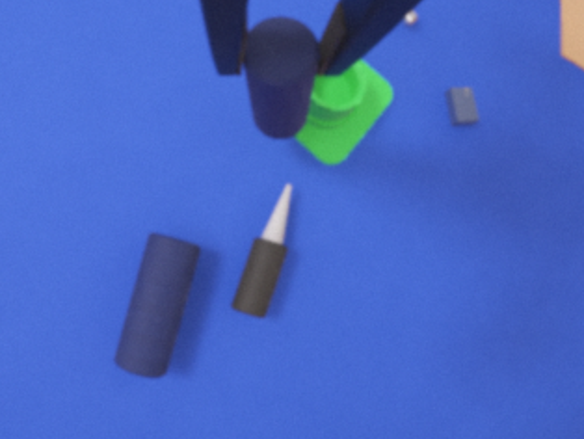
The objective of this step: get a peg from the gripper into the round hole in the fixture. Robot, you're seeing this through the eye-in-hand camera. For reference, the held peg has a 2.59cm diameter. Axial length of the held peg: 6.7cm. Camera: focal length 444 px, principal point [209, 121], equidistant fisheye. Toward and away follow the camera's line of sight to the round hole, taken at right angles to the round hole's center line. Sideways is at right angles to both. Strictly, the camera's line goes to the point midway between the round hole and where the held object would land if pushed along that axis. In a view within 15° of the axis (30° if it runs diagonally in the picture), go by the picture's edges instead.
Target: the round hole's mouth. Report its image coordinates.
[335, 79]
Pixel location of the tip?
[280, 113]
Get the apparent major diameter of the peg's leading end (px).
49 px
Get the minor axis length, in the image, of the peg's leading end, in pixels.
46 px
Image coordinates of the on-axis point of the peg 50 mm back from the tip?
[280, 68]
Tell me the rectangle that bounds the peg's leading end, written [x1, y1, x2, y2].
[255, 91, 304, 137]
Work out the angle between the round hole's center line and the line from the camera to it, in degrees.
28 degrees
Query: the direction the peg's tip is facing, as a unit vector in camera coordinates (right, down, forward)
[0.15, 0.31, 0.94]
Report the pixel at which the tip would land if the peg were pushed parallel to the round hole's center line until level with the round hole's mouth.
[278, 116]
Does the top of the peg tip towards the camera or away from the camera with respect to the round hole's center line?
towards
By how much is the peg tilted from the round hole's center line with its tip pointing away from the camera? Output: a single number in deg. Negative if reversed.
5
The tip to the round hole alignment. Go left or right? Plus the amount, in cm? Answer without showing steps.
right, 1.50 cm
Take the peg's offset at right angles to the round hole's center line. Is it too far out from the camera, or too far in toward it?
Too far in toward the camera, 32.5 mm.
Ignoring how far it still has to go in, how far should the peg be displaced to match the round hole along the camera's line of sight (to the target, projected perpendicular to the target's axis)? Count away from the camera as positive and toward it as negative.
+32.5 mm
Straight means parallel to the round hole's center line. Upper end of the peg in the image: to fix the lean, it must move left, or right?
right
